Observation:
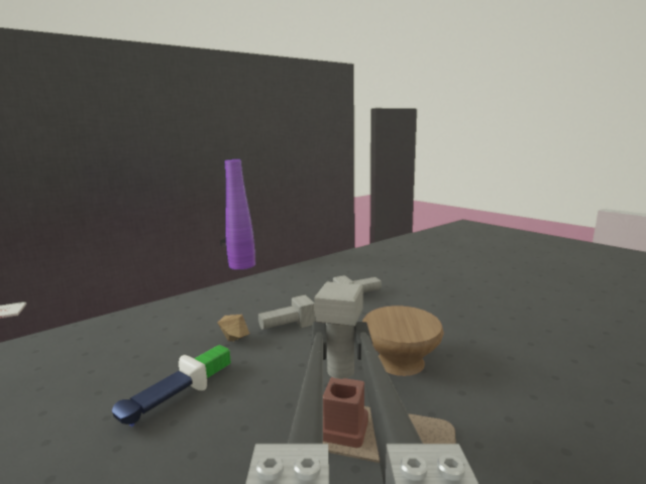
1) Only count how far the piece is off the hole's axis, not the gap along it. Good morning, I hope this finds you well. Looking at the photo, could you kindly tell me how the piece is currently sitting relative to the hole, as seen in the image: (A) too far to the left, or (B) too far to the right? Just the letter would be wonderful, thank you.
A
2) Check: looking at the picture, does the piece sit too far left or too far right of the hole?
Too far left
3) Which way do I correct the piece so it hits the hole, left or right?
right
